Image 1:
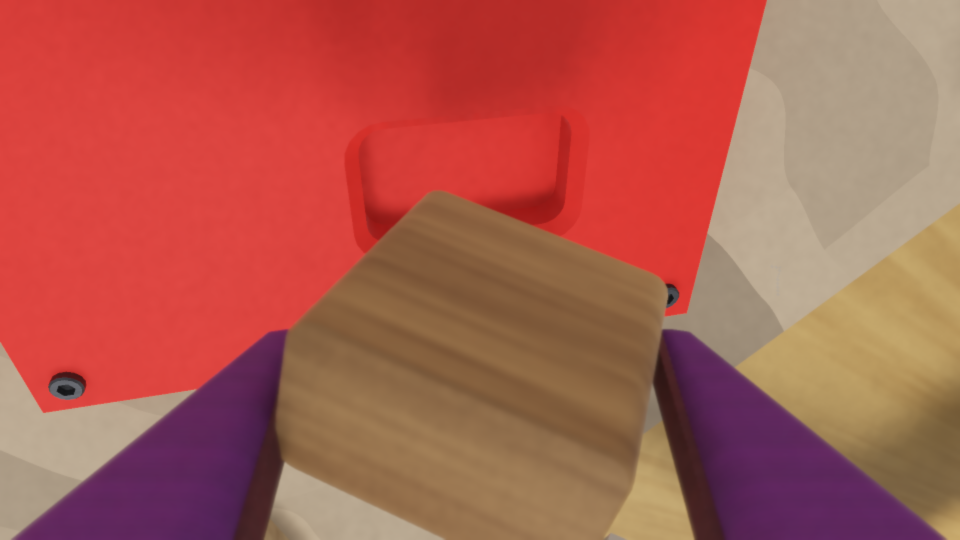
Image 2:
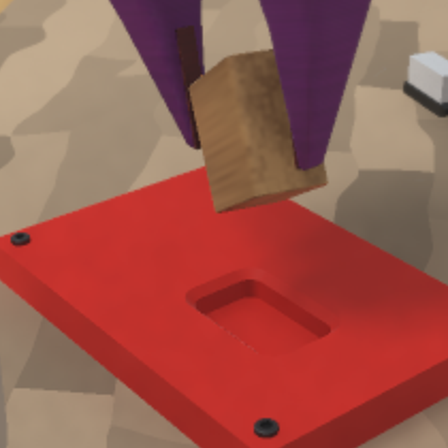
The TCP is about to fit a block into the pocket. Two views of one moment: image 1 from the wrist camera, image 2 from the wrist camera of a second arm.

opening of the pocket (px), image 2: [261, 309]

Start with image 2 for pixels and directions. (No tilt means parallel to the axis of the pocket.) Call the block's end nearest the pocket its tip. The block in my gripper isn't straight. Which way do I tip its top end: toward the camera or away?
Toward the camera.

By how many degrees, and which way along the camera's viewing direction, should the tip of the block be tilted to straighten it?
30° away from the camera
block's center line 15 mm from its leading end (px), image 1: [483, 371]

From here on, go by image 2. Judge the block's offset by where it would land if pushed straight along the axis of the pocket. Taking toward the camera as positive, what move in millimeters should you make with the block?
0.9 mm
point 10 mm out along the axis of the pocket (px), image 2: [260, 270]
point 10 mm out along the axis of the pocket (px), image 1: [486, 227]
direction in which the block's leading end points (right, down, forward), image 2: [0.21, 0.97, 0.11]

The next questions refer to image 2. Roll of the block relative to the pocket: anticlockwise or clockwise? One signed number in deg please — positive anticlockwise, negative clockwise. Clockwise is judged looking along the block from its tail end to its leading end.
-15

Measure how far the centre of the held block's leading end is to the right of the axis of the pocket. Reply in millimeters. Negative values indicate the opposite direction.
2.1
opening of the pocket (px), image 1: [470, 187]
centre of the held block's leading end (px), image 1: [525, 292]

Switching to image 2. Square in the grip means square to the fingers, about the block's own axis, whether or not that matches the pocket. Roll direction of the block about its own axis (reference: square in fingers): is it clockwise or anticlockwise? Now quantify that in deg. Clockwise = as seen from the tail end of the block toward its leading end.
15° clockwise
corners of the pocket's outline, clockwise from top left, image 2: [187, 295], [252, 268], [337, 323], [271, 354]
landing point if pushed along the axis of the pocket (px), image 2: [270, 306]
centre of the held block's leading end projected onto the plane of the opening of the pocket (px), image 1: [475, 173]
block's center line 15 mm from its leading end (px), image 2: [254, 127]
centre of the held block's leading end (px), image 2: [269, 199]

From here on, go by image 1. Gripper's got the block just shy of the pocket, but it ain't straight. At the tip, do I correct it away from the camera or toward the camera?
Toward

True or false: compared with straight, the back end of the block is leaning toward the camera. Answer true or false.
true
